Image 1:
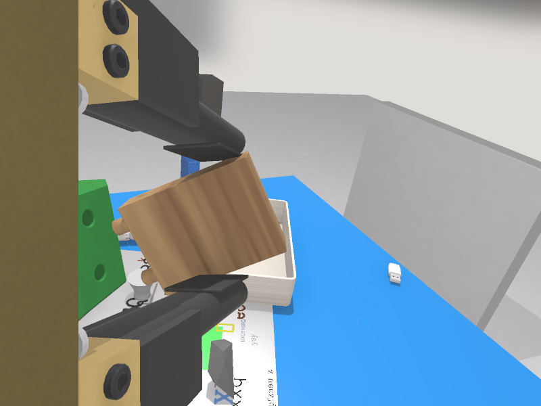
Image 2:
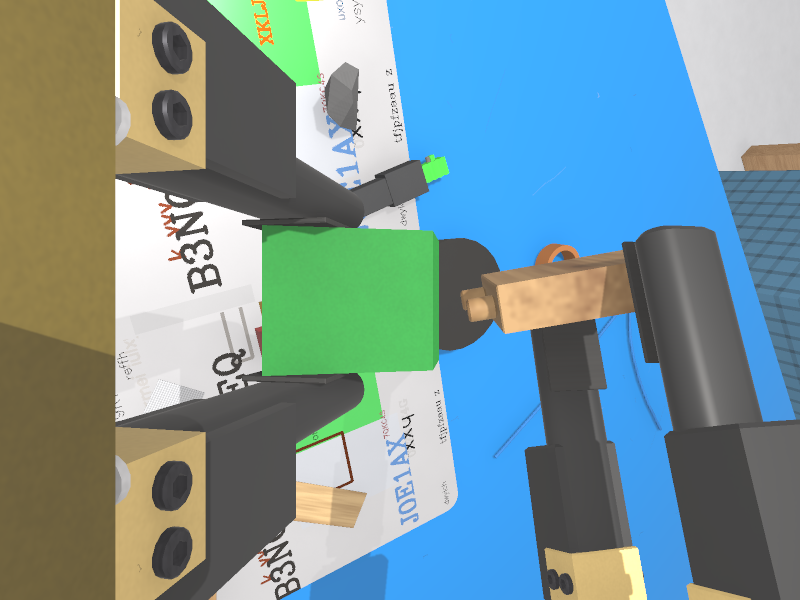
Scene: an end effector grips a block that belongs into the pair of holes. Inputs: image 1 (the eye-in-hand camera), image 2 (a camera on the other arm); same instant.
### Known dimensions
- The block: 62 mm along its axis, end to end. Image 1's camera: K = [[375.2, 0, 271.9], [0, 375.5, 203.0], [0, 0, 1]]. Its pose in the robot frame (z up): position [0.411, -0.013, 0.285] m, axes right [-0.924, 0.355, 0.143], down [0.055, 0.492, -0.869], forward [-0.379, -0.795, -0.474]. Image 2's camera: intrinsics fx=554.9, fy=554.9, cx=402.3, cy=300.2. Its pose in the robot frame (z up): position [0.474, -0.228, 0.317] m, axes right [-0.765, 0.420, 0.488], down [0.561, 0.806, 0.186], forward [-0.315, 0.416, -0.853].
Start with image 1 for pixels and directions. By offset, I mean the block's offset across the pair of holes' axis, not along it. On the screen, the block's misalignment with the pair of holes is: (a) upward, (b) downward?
(b) downward

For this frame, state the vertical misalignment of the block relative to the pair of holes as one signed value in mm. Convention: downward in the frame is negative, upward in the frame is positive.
-3.3 mm

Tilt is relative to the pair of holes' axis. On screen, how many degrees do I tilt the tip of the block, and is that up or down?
20°, up

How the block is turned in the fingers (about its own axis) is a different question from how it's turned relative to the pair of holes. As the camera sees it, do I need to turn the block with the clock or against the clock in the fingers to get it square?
with

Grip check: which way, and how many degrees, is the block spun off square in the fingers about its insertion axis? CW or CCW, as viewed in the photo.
CCW 22°

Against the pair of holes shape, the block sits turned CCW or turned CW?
CCW

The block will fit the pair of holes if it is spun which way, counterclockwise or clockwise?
clockwise

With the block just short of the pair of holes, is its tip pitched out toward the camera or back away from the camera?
Out toward the camera

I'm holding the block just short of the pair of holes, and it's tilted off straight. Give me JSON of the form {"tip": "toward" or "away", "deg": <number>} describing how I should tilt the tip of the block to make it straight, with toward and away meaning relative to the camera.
{"tip": "away", "deg": 3}

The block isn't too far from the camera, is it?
Yes, it is.

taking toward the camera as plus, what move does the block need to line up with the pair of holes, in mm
+1.0 mm
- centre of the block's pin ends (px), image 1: [130, 253]
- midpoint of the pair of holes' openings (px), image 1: [94, 246]
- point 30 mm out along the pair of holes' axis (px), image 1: [158, 246]
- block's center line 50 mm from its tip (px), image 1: [239, 211]
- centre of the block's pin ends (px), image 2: [464, 305]
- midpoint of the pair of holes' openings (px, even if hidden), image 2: [414, 304]
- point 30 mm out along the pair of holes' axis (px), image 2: [510, 304]
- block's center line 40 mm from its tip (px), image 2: [596, 282]
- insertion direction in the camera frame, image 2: [-0.97, 0.00, -0.24]
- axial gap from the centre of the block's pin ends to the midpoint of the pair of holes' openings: 16.5 mm
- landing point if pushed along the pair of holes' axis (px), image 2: [411, 305]
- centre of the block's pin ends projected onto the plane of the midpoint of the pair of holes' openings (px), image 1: [96, 253]
